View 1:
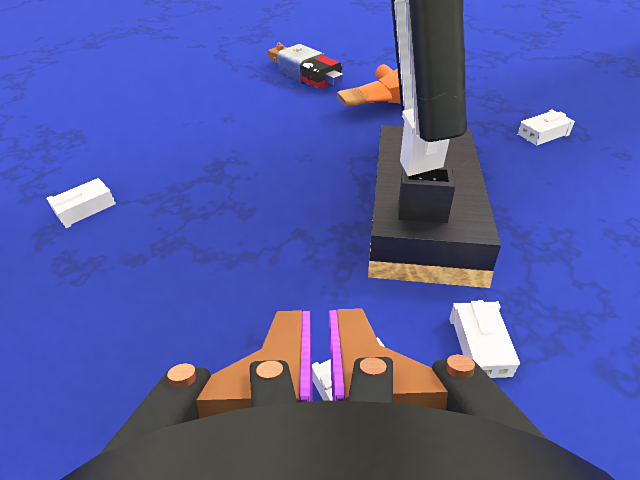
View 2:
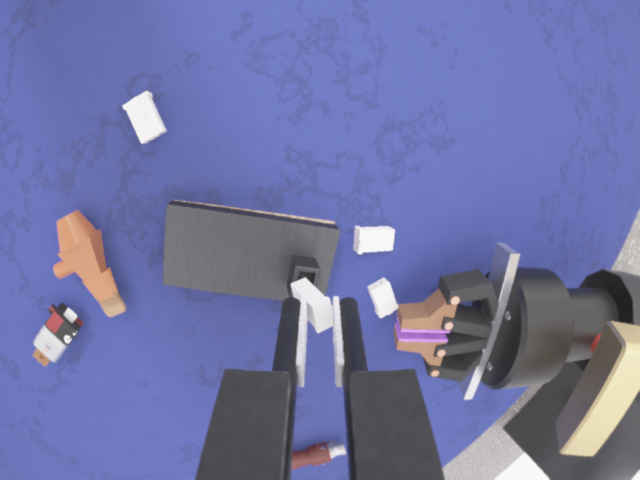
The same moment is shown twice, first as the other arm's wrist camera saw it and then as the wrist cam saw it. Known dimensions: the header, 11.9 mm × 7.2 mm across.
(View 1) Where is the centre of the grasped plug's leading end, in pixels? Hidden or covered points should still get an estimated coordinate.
x=421, y=164
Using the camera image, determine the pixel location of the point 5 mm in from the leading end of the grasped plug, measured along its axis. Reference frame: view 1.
x=423, y=153
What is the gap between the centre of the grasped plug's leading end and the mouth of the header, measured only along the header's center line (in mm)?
2.2 mm
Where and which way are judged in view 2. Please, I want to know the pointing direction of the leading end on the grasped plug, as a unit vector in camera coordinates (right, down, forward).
[-0.48, -0.33, 0.81]
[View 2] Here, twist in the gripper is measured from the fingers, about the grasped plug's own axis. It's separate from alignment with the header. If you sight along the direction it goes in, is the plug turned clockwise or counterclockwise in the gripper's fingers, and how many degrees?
Counterclockwise, 10 degrees
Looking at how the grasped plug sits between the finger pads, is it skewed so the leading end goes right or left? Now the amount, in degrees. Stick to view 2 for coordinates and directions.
left, 29°
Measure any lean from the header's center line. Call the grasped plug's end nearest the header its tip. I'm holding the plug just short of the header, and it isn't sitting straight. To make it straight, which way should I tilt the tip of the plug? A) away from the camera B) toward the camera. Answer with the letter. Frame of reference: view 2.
A
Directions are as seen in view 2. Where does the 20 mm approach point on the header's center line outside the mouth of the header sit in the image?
x=313, y=308
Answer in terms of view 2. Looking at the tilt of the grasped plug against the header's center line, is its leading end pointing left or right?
left
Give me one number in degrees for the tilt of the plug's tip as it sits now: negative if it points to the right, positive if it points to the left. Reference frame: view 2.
+16°
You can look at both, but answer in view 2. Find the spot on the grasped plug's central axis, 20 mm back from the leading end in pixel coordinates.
x=323, y=316
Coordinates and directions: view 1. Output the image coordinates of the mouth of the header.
x=428, y=174
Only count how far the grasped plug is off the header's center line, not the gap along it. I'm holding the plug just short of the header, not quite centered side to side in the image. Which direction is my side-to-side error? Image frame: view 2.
Leftward.
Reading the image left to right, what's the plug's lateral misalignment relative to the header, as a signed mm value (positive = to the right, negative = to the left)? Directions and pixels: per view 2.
-2.8 mm
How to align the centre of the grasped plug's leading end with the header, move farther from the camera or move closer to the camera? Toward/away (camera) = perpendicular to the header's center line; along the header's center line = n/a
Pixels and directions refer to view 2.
closer
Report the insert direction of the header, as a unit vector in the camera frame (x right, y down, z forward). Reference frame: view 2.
[-0.19, -0.29, 0.94]
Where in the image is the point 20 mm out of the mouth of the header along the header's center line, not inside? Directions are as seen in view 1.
x=437, y=112
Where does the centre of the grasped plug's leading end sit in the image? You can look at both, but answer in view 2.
x=300, y=291
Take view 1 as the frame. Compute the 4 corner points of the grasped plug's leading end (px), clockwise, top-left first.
x=399, y=161, x=434, y=152, x=443, y=167, x=407, y=177
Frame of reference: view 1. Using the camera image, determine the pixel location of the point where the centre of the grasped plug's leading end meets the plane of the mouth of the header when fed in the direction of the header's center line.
x=420, y=170
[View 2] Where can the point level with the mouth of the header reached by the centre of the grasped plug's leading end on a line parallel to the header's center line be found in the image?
x=299, y=289
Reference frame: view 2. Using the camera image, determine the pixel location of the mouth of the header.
x=305, y=284
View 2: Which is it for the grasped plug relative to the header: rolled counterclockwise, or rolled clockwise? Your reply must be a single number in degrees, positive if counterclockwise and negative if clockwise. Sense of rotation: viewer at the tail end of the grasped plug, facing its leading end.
23
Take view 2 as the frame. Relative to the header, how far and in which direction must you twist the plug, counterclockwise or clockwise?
Twist it 23° clockwise.
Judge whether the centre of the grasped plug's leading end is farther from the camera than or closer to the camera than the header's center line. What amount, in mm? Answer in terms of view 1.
farther, 1.7 mm
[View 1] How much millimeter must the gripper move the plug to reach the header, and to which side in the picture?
2.5 mm to the right
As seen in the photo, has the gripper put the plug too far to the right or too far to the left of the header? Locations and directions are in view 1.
It has put it too far to the left.
